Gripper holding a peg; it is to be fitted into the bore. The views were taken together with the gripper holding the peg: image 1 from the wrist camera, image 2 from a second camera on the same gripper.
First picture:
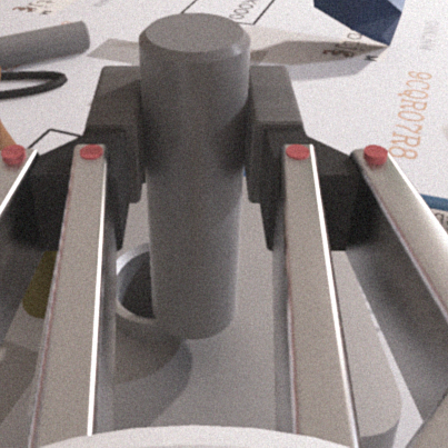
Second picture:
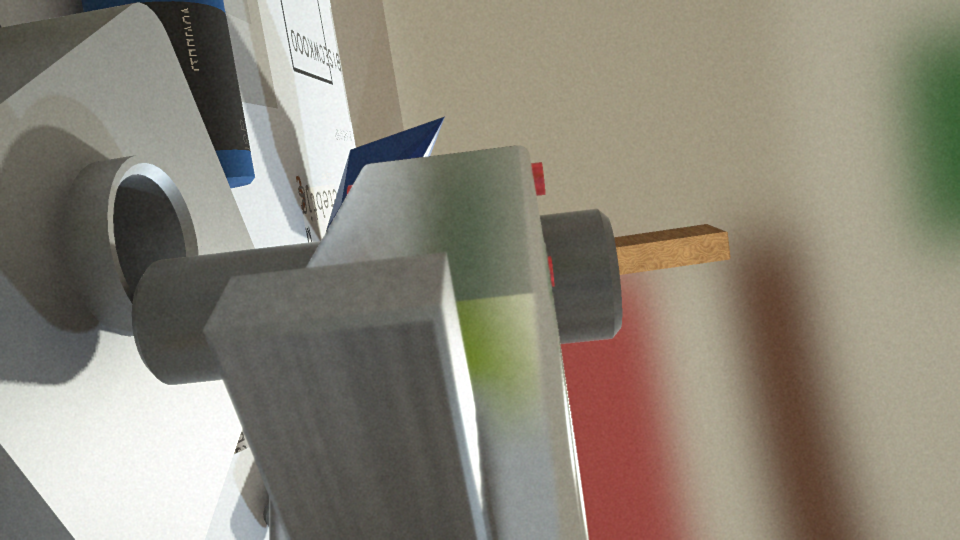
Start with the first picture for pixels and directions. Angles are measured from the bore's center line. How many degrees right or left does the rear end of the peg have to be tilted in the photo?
2° left.

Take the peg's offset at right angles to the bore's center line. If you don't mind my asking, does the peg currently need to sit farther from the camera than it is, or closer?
farther

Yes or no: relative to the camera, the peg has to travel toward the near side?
No

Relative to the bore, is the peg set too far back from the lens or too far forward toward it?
Too far forward toward the lens, 14.0 mm.

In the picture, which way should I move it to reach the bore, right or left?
left

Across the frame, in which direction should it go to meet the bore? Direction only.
left
